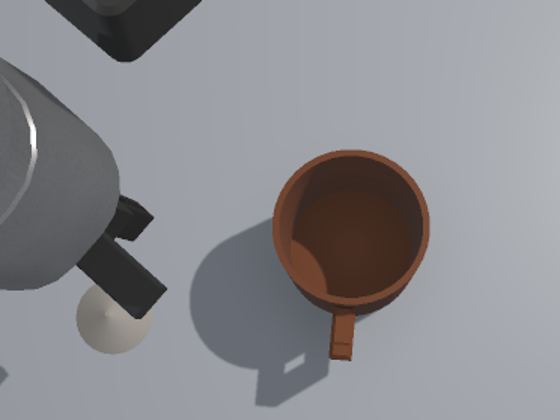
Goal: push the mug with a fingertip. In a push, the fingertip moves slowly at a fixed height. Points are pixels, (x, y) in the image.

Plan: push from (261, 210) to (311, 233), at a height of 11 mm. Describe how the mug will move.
It slides along with almost no turn.
